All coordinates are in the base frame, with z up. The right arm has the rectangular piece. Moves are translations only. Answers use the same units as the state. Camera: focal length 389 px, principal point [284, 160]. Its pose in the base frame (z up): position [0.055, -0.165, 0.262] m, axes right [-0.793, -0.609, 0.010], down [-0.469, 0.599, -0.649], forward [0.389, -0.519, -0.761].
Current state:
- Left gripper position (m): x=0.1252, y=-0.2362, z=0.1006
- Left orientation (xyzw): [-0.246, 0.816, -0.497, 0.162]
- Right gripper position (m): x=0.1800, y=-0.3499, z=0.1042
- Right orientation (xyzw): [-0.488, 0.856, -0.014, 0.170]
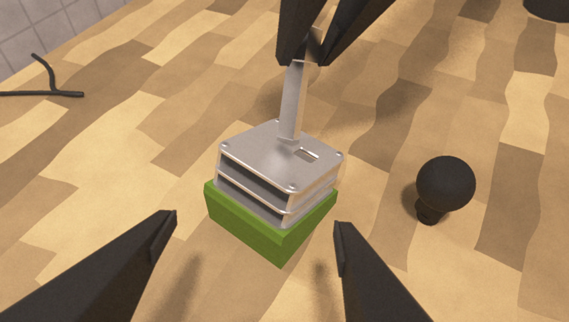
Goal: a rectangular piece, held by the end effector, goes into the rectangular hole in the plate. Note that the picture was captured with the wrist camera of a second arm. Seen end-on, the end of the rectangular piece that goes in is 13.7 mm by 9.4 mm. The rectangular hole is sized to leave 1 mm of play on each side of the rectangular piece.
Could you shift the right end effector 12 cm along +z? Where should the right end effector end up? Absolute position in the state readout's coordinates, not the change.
x=0.1800, y=-0.3499, z=0.2242
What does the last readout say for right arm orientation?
[-0.488, 0.856, -0.014, 0.170]
